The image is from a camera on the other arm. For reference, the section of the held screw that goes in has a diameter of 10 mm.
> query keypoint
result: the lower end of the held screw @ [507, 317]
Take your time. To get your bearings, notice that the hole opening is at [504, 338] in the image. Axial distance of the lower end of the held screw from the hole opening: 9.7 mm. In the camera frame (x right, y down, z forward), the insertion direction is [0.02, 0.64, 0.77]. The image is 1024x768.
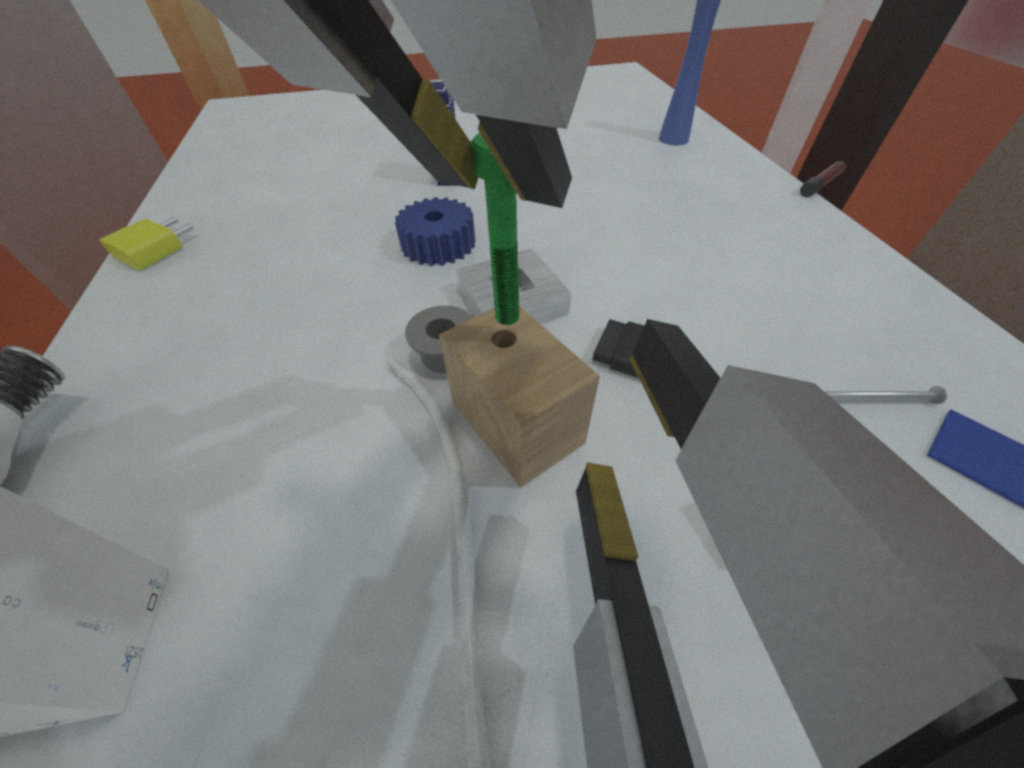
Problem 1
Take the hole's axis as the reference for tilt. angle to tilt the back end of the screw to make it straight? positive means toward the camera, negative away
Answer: -2°
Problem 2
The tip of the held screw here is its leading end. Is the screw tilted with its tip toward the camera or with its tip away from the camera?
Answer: It's tilted 2° with its tip away from the camera.
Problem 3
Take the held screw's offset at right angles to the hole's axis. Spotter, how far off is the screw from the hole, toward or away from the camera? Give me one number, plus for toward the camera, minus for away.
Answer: -2.2 mm
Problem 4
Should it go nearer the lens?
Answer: Yes
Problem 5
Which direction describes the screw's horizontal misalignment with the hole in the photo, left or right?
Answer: Right
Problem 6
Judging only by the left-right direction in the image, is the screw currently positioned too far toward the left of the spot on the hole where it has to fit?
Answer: No
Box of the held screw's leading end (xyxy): [495, 309, 519, 325]
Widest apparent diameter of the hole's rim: 26 px
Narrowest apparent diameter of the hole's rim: 18 px
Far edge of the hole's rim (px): [503, 330]
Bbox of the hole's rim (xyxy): [491, 330, 516, 348]
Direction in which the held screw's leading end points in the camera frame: [0.03, 0.61, 0.79]
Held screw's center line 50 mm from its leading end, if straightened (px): [503, 197]
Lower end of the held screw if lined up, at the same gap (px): [503, 321]
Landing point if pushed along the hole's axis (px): [508, 335]
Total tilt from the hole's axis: 2 degrees
